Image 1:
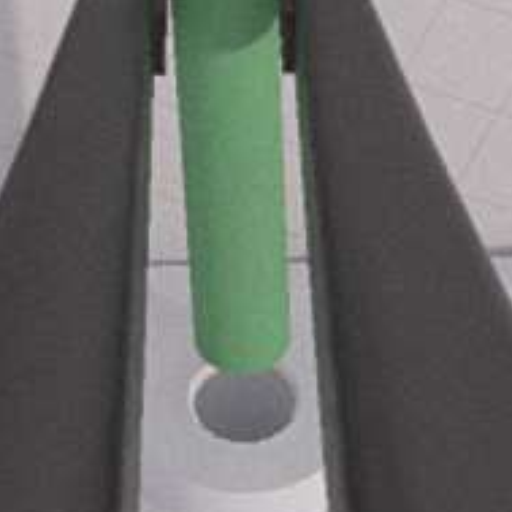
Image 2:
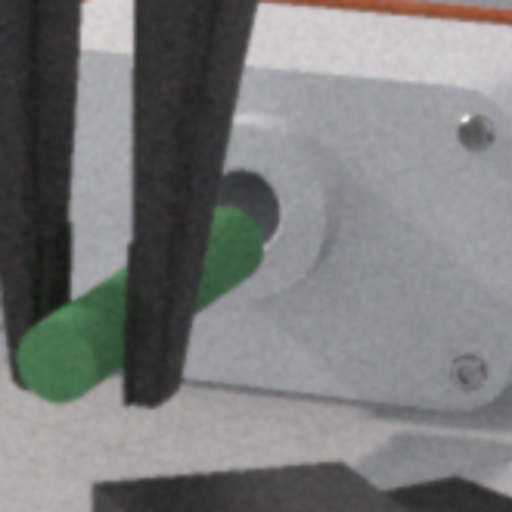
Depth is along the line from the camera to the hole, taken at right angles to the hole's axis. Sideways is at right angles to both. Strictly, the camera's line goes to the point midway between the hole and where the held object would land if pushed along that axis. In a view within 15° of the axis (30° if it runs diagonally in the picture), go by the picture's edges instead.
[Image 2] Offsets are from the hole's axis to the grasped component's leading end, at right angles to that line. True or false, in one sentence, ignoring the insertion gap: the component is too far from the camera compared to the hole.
True, it is too far from the camera.
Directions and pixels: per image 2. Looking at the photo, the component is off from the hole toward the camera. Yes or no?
No
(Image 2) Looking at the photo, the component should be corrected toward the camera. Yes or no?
Yes
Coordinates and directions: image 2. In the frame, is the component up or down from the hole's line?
It's down from the line in the frame.
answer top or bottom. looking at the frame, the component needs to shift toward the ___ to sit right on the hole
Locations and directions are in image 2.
top
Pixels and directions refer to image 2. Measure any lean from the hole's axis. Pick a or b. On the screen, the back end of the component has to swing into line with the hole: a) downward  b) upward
b
